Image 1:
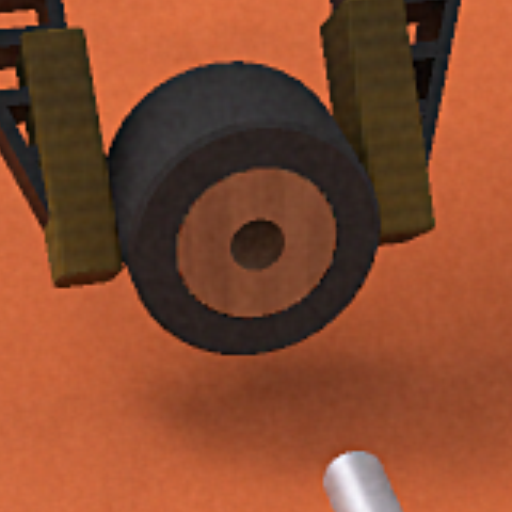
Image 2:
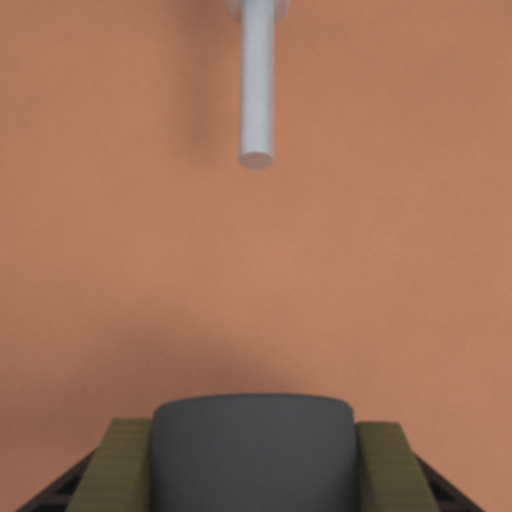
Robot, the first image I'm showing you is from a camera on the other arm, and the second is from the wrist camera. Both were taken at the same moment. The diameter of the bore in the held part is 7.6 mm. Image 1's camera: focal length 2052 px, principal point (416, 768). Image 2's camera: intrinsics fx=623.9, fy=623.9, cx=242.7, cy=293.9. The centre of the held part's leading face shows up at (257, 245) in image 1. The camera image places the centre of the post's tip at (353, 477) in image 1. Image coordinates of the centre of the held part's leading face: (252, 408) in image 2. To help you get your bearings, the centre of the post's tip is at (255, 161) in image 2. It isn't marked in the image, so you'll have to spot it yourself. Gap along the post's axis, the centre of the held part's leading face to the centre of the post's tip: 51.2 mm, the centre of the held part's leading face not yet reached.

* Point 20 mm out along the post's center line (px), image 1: (313, 386)
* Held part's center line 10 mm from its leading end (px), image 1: (239, 209)
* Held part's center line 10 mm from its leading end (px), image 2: (254, 467)
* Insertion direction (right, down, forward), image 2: [0.02, -0.95, 0.32]
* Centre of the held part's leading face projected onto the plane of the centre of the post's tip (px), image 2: (255, 154)
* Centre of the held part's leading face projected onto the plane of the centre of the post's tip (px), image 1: (352, 460)
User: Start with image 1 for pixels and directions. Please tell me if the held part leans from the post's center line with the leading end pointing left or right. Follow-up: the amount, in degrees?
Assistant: Right, 2°
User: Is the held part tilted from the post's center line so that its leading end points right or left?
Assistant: Right
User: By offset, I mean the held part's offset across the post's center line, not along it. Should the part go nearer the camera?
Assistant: No
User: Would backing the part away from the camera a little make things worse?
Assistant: No
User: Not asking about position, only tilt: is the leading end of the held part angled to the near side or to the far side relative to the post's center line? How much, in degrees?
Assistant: Far side, 1°
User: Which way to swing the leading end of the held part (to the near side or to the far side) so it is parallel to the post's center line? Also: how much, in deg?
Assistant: Near side, 1°
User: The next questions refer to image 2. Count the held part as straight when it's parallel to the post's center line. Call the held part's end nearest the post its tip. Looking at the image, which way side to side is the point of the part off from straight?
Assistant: Left
